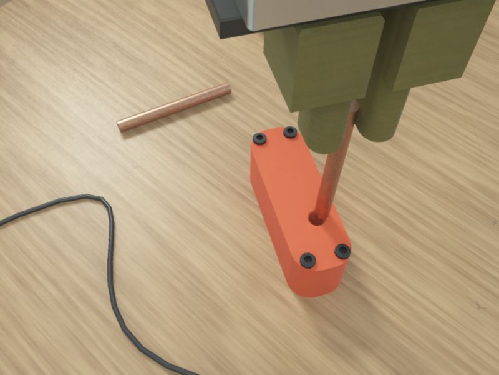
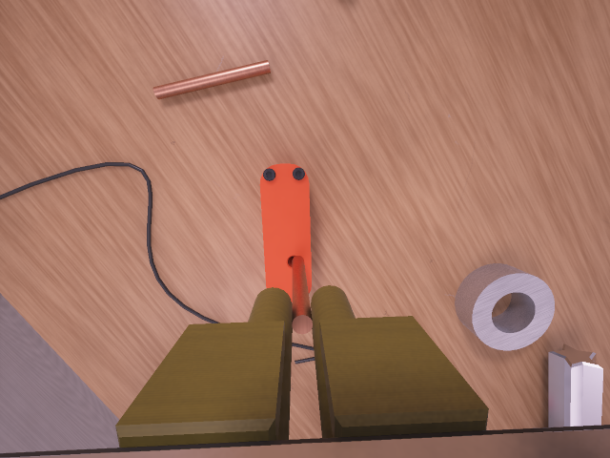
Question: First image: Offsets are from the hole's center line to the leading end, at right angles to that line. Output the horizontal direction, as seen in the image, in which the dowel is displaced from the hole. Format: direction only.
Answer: right
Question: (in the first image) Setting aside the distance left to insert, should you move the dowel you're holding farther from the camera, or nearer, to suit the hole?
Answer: Nearer
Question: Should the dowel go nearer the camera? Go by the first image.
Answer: Yes
